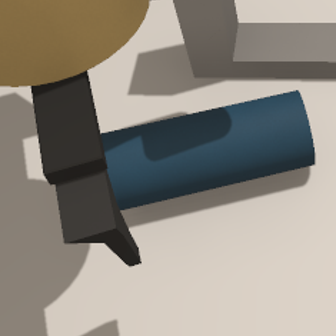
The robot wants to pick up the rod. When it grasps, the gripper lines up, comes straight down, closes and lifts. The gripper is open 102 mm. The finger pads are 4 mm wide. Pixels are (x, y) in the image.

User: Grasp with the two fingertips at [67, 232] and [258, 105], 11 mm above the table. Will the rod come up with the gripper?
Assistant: No
